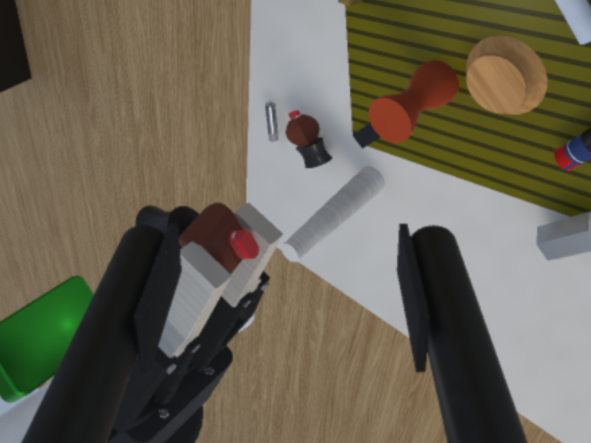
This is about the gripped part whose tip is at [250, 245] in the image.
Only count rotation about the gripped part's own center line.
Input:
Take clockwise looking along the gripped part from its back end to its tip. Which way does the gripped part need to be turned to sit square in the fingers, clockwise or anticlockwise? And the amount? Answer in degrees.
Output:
anticlockwise, 14.4°
